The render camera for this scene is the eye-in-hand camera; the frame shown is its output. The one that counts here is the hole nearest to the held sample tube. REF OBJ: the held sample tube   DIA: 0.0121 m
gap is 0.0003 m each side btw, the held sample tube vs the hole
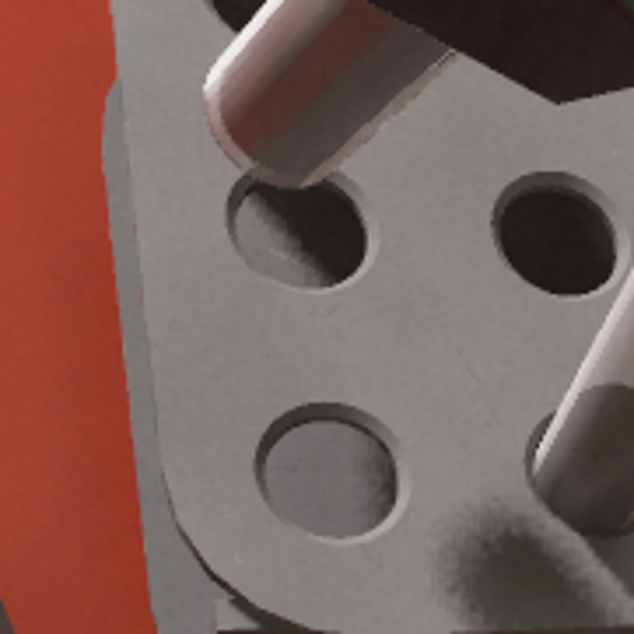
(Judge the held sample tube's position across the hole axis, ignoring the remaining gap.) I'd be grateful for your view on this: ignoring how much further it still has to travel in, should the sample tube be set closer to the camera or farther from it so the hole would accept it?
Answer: farther
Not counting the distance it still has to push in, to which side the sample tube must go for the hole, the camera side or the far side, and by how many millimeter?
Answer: To the far side, 5.8 mm.
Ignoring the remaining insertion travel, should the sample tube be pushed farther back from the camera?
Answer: Yes.
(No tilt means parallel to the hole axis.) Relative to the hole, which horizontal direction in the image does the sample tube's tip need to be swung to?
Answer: Right
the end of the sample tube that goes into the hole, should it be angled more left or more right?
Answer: right
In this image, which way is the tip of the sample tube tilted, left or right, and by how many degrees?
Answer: Left, 15 degrees
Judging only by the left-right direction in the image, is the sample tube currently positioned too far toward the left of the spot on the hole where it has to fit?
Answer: Yes
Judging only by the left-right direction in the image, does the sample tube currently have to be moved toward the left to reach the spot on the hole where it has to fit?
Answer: No
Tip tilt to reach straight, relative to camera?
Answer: 8° toward the camera.
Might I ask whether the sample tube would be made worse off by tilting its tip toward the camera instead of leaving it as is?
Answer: No
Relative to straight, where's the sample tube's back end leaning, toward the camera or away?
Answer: It's leaning toward the camera.
